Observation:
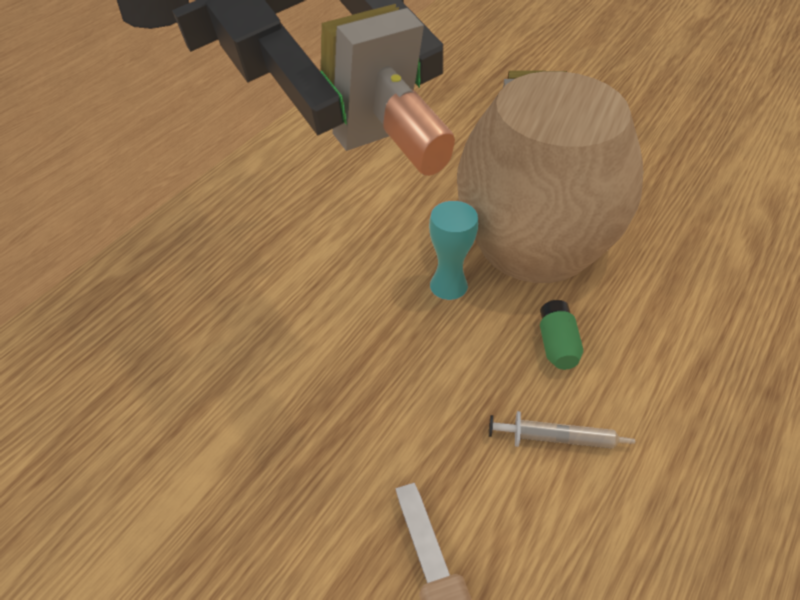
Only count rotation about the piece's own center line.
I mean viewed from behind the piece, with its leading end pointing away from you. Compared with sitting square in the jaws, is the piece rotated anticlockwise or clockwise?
Anticlockwise
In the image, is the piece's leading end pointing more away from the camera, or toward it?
Toward
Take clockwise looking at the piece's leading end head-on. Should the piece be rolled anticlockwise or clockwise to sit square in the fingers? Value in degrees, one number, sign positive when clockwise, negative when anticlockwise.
-11
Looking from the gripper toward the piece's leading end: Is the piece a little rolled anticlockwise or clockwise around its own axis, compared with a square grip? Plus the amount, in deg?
Anticlockwise, 11 deg
